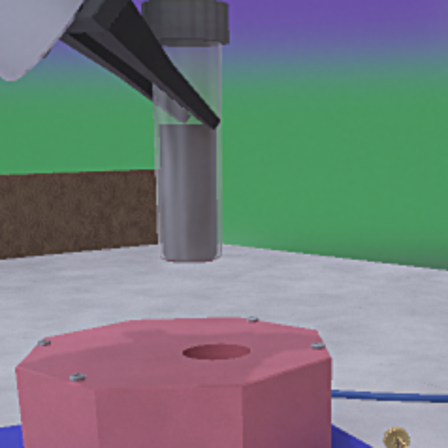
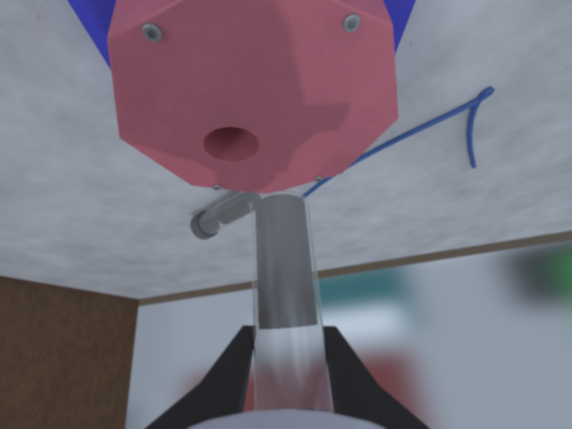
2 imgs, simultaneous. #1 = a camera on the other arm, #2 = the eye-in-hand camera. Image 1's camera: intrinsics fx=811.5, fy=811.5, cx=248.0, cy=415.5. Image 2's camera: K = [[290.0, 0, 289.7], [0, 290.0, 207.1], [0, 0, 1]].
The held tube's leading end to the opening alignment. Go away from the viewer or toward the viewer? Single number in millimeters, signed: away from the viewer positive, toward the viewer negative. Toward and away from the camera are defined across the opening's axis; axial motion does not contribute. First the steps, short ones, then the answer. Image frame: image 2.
Image 2: leading end at (279, 202), opening at (231, 145)
Image 1: leading end at (190, 258), opening at (216, 351)
Let g be the gap along the axis, d the offset away from image 2's camera, and s the offset to the right in image 2
s ≈ 20.2 mm
In image 2 it looks 24.0 mm out along the axis: 0.79 g + 0.61 d - 0.05 s = 24.0
In image 1 it looks -9.0 mm across the axis (right is positive): 0.95 d - 0.32 s = -9.0
Solving: g = 33.7 mm, d = -2.7 mm
So: 2.7
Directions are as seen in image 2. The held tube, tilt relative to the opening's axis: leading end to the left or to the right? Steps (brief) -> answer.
Leading end at (279, 202)
50 mm back along its center line: (288, 326)
If it were straight, that would be at (292, 325)
The difference has a component of 4.2 px to the left
At about 2.75 px/mm, that's 4.2 / 2.75 = 1.5 mm
Its tail end leans asin(1.5 / 50) = 2° that way, so its leading end points to the right
So: right
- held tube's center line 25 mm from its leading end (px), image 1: (189, 193)
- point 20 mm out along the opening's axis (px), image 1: (214, 300)
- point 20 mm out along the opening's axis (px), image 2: (232, 181)
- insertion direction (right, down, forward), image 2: [-0.11, -0.90, 0.43]
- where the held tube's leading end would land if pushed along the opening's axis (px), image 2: (273, 140)
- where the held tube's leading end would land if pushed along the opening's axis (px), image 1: (194, 342)
